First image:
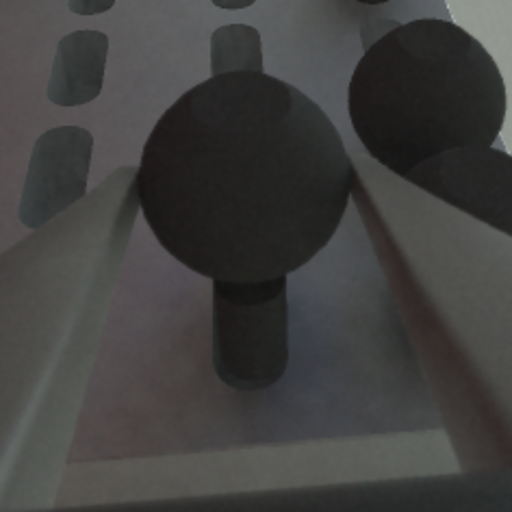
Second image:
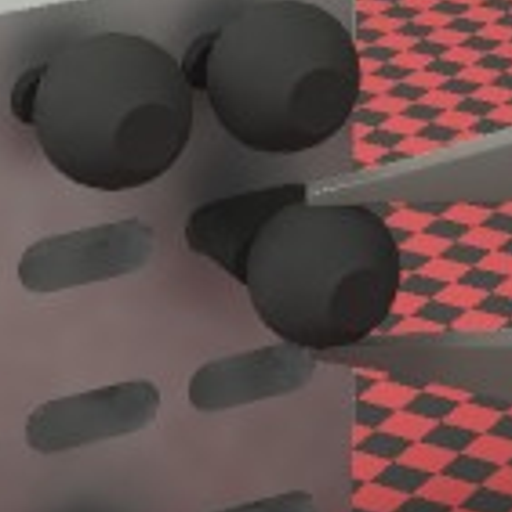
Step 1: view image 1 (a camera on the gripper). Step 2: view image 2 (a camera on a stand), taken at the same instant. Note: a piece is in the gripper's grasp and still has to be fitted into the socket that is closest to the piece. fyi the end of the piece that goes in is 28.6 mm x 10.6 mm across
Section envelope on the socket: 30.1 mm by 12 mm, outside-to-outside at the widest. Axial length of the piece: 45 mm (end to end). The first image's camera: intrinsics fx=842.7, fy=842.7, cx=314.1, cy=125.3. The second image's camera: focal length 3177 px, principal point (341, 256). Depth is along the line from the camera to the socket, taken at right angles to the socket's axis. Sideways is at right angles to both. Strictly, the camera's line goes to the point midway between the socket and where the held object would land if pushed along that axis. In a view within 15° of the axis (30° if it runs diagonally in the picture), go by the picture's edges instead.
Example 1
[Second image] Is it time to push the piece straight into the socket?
Yes. It's lined up and straight, so guide it straight in.
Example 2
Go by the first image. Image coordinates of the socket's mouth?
(248, 311)
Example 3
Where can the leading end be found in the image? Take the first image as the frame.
(251, 310)
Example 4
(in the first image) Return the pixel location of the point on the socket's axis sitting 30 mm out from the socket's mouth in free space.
(241, 182)
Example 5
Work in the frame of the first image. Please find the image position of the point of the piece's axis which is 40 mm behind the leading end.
(242, 127)
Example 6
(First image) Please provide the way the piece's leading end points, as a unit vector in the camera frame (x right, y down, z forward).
[-0.02, 0.77, 0.64]
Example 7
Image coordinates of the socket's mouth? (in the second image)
(251, 218)
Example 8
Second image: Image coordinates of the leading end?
(251, 216)
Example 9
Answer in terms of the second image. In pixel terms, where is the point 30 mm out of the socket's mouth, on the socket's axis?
(323, 273)
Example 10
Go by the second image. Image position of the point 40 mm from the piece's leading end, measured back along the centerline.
(348, 291)
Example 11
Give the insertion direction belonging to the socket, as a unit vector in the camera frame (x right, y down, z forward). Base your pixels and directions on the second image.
[-0.49, -0.37, 0.79]
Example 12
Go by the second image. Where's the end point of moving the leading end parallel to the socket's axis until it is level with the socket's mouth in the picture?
(250, 216)
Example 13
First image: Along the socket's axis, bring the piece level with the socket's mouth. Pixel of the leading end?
(251, 311)
